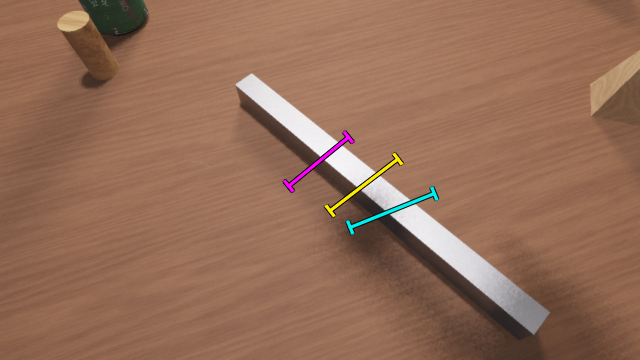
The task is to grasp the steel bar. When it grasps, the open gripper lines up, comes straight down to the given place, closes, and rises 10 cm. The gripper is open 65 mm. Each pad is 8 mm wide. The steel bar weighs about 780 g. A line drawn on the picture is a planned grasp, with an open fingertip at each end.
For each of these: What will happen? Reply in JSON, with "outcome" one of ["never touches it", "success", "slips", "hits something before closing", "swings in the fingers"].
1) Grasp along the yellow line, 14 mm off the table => {"outcome": "success"}
